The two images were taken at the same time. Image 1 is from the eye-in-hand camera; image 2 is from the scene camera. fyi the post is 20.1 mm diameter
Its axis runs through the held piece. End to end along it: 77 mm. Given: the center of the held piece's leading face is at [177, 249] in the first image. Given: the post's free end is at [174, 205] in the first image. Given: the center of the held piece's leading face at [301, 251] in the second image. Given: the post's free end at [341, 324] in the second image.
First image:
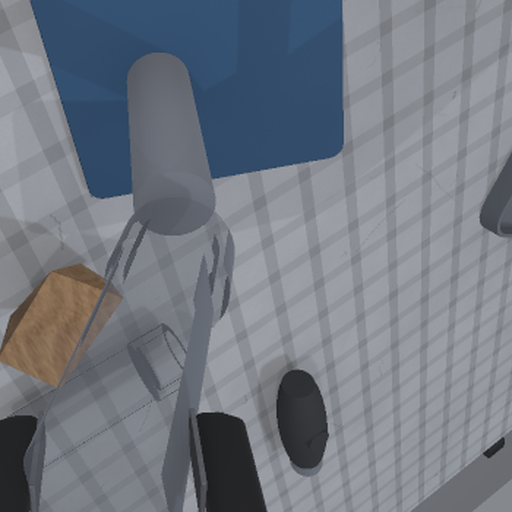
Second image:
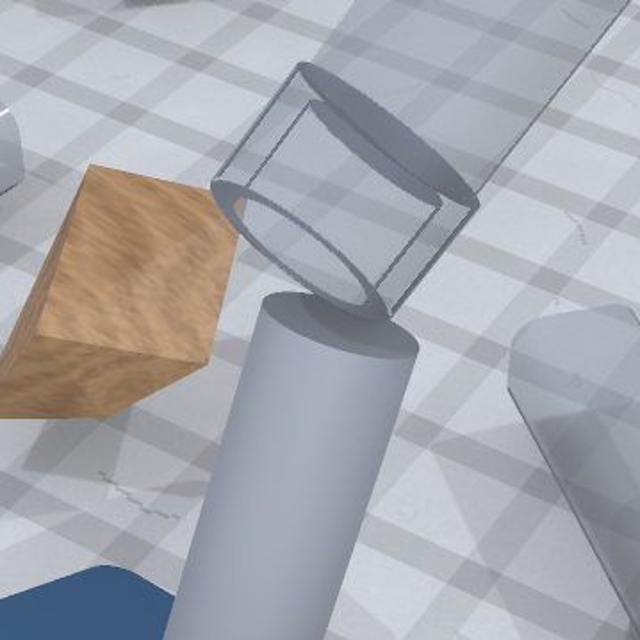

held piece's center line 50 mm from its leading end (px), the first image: [137, 380]
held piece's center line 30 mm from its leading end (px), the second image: [450, 56]
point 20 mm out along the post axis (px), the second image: [389, 169]
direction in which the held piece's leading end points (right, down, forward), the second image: [-0.61, 0.73, 0.29]
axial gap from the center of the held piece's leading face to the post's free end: 5.8 mm
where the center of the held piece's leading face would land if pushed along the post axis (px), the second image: [288, 294]
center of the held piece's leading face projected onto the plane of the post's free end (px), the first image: [175, 233]
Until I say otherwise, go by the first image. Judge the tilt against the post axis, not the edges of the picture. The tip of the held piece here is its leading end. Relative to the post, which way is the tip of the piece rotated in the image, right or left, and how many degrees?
Right, 11 degrees
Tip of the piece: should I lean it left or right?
Left.
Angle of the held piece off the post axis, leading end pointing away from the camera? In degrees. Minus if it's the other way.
+17
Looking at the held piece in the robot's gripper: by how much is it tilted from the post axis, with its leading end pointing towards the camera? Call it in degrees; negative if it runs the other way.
-17
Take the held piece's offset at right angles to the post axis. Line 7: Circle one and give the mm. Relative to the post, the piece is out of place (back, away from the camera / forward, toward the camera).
Back, away from the camera, 9.1 mm
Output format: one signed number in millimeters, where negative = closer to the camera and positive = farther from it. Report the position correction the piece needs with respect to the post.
-9.1
